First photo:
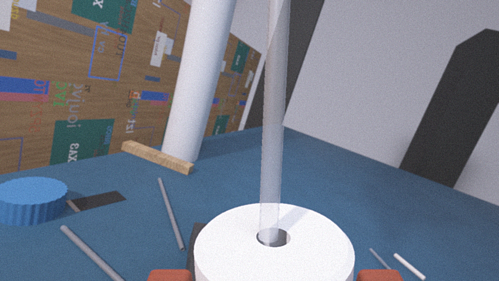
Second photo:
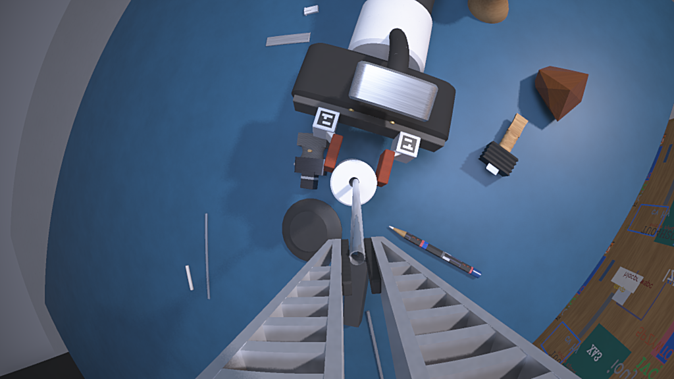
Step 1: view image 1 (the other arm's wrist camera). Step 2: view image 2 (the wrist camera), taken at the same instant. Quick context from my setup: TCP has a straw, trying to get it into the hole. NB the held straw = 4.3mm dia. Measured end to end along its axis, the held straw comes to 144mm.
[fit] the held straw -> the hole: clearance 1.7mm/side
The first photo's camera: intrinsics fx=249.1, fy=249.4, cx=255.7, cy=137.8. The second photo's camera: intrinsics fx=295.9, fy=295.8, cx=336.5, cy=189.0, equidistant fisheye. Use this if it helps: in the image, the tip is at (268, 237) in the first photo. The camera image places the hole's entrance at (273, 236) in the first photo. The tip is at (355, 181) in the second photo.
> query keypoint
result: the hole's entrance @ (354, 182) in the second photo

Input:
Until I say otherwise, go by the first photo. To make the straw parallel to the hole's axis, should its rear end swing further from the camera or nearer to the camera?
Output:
Nearer

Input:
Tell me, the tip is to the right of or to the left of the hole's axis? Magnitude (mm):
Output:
1.1 mm left

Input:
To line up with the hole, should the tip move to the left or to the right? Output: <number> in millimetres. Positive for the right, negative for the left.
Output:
1.1

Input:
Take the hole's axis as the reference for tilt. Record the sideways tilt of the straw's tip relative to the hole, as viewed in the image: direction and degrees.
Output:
Left, 1.9°

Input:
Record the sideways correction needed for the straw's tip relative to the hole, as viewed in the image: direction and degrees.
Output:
Right, 1.9°

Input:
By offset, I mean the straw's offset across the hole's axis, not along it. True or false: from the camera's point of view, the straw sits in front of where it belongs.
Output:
True
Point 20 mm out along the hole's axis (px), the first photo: (274, 149)
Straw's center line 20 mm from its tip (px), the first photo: (272, 148)
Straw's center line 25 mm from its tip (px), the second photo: (355, 187)
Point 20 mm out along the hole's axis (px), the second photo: (355, 185)
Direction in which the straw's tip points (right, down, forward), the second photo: [0.06, -0.17, 0.98]
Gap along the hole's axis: 0.3 mm
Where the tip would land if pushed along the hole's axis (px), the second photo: (355, 181)
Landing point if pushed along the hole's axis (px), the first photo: (268, 238)

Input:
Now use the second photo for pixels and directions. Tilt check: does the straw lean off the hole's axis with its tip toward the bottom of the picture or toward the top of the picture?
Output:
Up

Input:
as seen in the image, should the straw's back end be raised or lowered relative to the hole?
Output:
it should be raised.
